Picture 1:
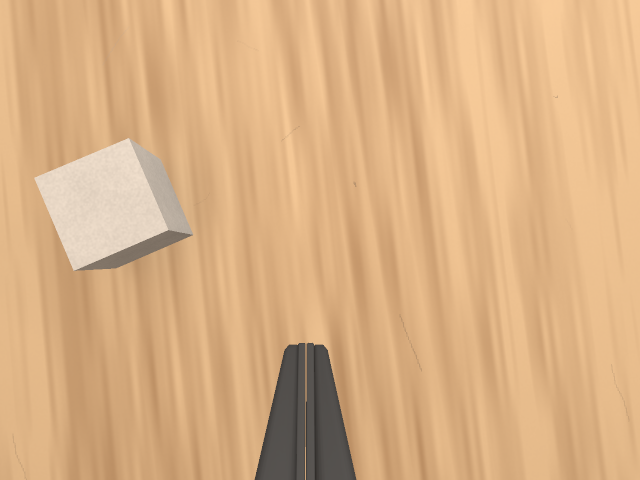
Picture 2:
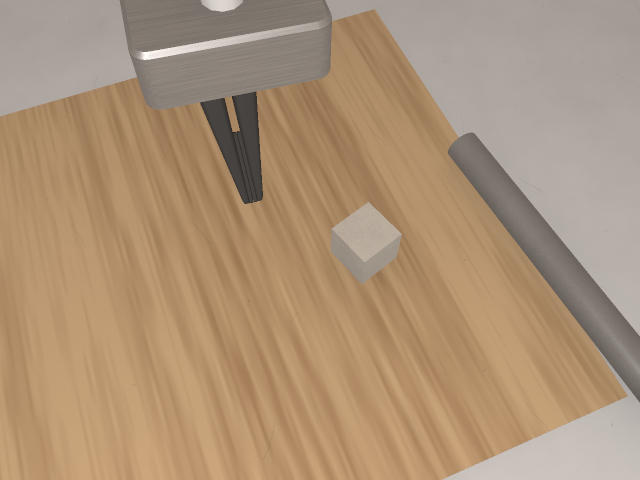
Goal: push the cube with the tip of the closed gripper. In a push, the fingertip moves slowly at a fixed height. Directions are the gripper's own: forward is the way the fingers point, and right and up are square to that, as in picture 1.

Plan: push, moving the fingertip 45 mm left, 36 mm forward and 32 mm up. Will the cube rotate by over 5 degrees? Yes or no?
Yes

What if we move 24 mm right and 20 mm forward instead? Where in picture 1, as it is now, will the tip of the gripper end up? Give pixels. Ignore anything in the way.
(388, 294)

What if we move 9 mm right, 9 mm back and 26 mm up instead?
(348, 325)
